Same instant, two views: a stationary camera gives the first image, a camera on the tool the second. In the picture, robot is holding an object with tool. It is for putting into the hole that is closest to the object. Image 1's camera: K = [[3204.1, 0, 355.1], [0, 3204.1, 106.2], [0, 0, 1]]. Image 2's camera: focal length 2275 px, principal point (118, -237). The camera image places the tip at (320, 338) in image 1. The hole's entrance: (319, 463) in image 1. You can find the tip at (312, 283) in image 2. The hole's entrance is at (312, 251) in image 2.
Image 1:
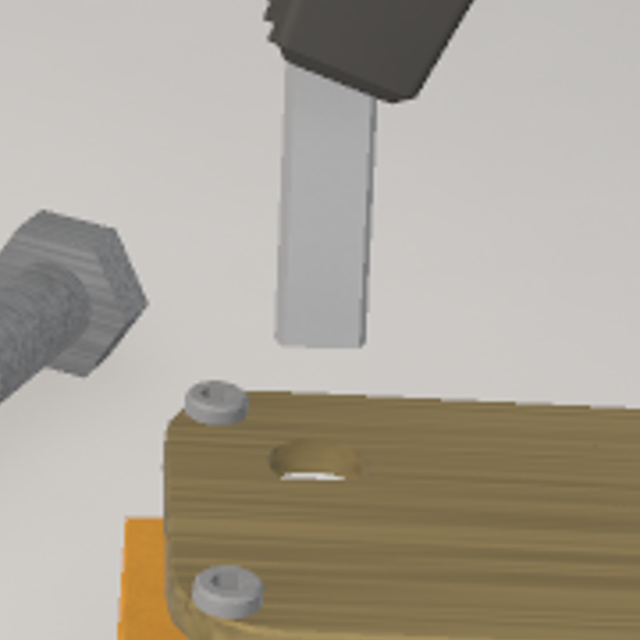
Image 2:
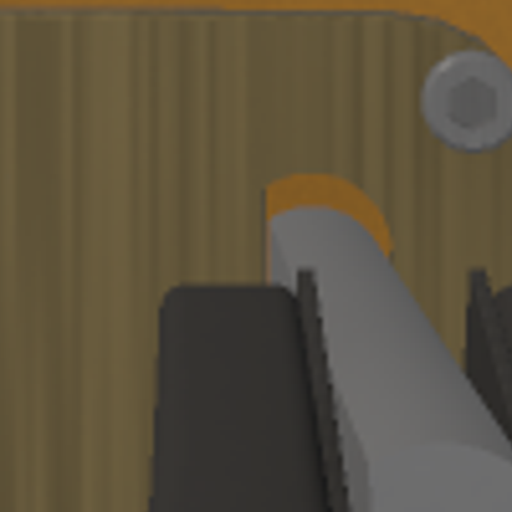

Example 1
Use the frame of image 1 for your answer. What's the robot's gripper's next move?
Tilt the object's back end 3 degrees right and 6 degrees closer to the camera, pivoting on its tip. Shift the object 1.1 mm right. Then slide it straight in.
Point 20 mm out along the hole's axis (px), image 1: (335, 289)
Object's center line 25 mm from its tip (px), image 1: (330, 103)
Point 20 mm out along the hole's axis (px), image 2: (306, 323)
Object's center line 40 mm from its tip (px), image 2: (391, 456)
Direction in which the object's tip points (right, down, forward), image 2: [0.00, 0.04, 1.00]
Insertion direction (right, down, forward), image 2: [0.10, 0.00, 0.99]
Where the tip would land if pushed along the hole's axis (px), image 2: (316, 235)
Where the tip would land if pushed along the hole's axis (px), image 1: (308, 461)
